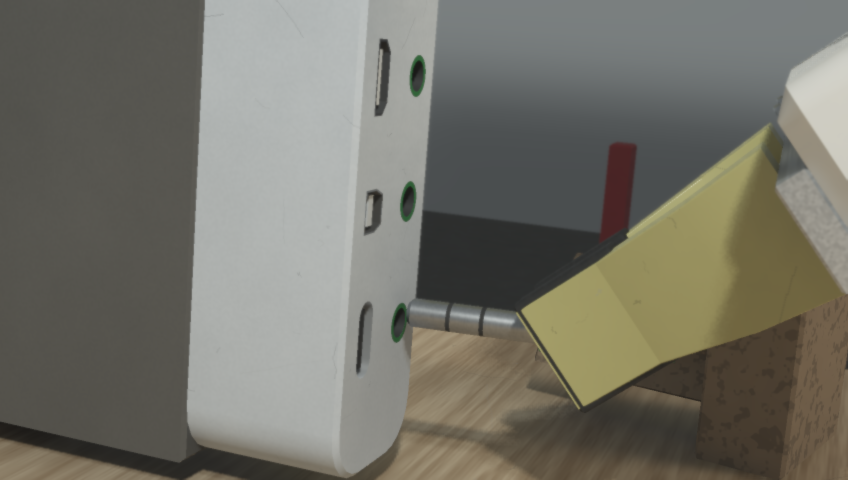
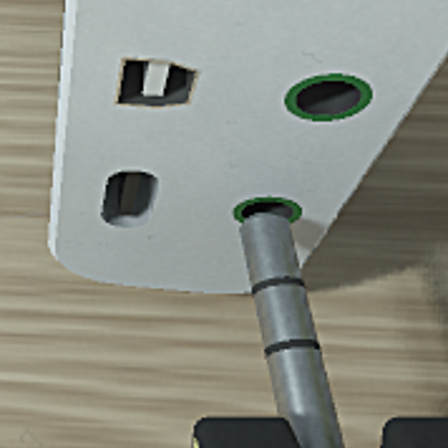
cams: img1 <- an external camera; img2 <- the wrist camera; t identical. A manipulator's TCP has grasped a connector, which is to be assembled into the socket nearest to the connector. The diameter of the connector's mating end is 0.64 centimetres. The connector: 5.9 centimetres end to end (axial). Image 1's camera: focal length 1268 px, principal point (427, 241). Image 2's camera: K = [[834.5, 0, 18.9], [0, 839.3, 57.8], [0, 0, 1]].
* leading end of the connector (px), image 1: (408, 311)
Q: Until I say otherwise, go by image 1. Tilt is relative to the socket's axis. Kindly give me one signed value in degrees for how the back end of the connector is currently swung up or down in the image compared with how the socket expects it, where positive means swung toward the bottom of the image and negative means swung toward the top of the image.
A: -2°
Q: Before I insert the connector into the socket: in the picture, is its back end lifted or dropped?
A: Lifted
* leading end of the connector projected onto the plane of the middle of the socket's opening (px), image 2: (260, 200)
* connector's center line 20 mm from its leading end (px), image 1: (497, 323)
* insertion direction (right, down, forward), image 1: [-0.93, -0.14, 0.35]
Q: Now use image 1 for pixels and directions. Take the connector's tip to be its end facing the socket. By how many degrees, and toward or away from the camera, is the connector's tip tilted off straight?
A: 7 degrees, toward the camera.
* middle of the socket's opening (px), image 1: (399, 322)
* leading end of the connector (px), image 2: (262, 219)
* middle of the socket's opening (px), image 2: (267, 212)
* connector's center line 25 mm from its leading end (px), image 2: (309, 424)
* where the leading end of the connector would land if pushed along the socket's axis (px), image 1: (397, 310)
